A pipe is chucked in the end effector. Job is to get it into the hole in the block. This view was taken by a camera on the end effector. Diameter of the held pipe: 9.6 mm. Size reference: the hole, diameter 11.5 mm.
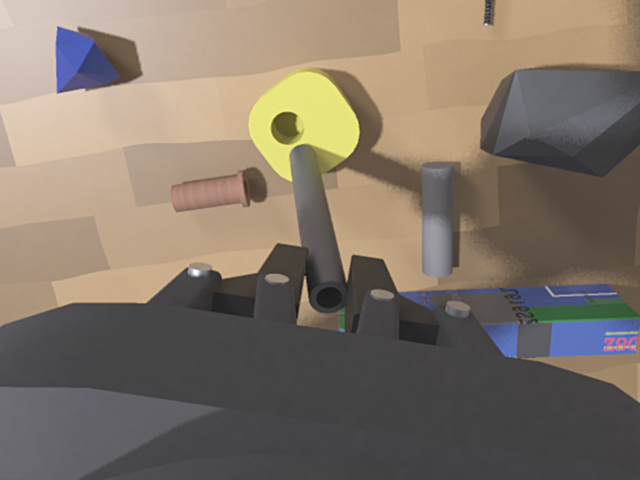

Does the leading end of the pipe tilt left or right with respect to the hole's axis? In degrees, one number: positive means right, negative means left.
-5.8
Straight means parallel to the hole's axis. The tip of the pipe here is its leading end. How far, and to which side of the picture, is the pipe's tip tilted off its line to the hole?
5.8° to the left
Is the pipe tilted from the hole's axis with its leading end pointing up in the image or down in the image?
Up
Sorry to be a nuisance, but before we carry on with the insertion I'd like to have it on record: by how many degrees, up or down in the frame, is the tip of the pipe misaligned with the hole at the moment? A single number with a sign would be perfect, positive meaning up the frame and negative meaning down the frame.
+10.4°
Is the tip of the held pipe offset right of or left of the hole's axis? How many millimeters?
5.2 mm right
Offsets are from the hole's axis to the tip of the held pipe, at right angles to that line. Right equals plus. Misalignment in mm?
5.2 mm
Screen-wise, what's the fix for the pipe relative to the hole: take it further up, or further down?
Take it further up on the screen.
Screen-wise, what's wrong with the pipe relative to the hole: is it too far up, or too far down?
It's too far down on the screen.
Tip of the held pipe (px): (302, 157)
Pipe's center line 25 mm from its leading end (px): (308, 188)
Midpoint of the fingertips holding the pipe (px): (326, 273)
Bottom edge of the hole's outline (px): (287, 145)
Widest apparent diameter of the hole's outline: 34 px
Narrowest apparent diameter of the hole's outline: 33 px
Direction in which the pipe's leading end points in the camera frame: [-0.10, -0.50, 0.86]
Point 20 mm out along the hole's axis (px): (284, 139)
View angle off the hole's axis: 10.3°
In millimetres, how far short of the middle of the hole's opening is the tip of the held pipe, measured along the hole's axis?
Hard to tell from nearly end-on: about 0 to 12 mm. A look from the side would settle it.
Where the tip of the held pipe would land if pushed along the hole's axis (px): (302, 156)
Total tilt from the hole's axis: 11.9°
